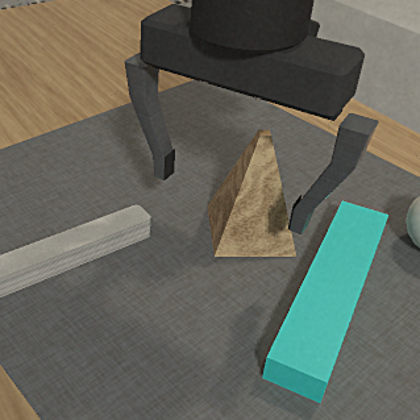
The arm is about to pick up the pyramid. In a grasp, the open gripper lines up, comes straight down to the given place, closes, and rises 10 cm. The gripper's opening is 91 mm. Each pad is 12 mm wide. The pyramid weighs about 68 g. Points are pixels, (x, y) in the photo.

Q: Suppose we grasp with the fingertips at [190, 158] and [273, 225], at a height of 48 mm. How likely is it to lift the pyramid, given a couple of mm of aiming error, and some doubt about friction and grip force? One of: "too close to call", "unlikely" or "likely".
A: unlikely
